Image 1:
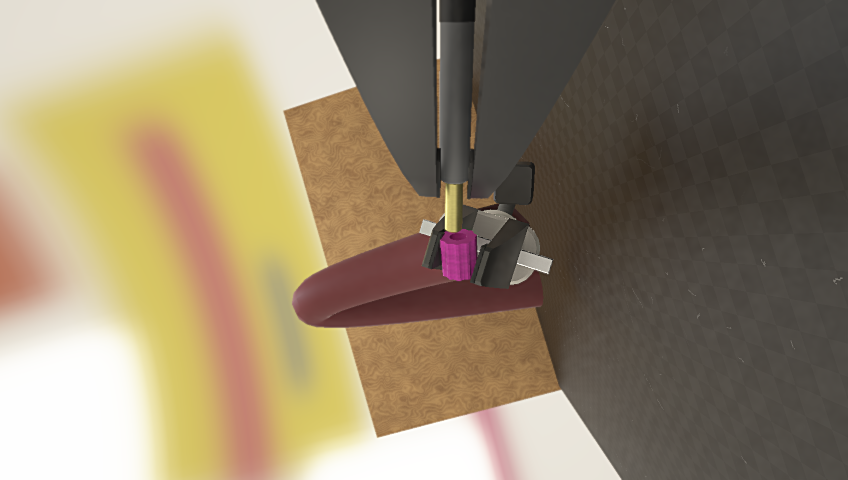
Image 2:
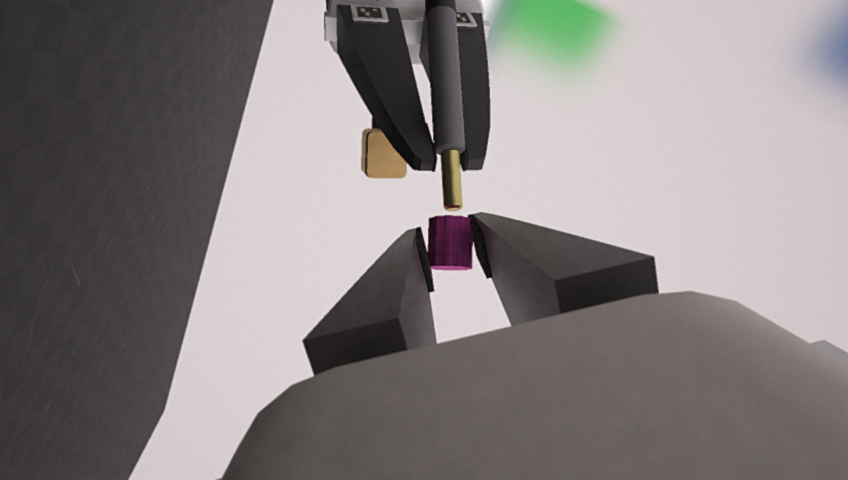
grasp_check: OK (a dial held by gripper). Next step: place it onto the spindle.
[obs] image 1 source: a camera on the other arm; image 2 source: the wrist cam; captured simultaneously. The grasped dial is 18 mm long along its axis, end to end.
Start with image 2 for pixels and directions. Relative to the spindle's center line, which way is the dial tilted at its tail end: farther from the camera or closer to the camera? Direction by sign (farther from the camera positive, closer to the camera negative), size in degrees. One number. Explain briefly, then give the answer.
If it were straight, the dial would be seen about 77° from end-on
It's seen about 78° from end-on
Its tail end leans 78 - 77 = 1° farther from the camera, so its leading end points closer to the camera
Answer: 1
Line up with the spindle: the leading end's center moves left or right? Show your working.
Leading end at x=450, y=219, spindle at x=453, y=209
Gap along the axis ≈ 4.4 mm
Pushed straight on, it lands at x=449, y=208
Its miss has a component of 3.4 px left
Scale that way ≈ 2.74 px/mm
Offset = 3.4 / 2.74 = 1.2 mm
Answer: Right
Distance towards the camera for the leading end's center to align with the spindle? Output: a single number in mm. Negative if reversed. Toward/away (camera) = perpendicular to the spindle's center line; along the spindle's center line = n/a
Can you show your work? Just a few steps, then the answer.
Image 2: leading end at x=450, y=219, spindle at x=453, y=209
Image 1: leading end at x=458, y=236, spindle at x=453, y=230
Let g be the gap along the axis, d the offset away from image 2's camera, and s the offset to the right in image 2
s ≈ -1.3 mm
In image 2 it looks 3.5 mm out along the axis: 0.97 g + 0.24 d = 3.5
In image 1 it looks 2.0 mm across the axis (right is positive): -0.27 d - 0.96 s = 2.0
Solving: g = 4.3 mm, d = -2.8 mm
Answer: -2.8
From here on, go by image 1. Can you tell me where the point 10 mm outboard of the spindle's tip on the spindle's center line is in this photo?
x=453, y=250
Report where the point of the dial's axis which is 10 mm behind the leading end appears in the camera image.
x=459, y=256
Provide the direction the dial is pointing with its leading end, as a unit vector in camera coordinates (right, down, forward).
[-0.09, -0.90, -0.43]
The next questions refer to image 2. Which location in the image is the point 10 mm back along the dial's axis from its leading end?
x=449, y=247
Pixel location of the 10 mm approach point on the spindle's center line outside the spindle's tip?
x=455, y=236
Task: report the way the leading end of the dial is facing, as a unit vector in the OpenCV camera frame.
[0.03, -0.99, 0.16]
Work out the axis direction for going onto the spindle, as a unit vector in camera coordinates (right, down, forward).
[-0.05, -0.98, 0.18]
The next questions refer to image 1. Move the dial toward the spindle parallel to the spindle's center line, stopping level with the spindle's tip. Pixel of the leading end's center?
x=458, y=227
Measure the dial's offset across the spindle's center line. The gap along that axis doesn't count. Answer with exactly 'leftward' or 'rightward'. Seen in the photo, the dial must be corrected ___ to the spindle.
leftward
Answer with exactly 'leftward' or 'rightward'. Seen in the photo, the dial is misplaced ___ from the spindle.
rightward
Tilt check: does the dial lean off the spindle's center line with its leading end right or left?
Left
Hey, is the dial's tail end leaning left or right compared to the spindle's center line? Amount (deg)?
4° right
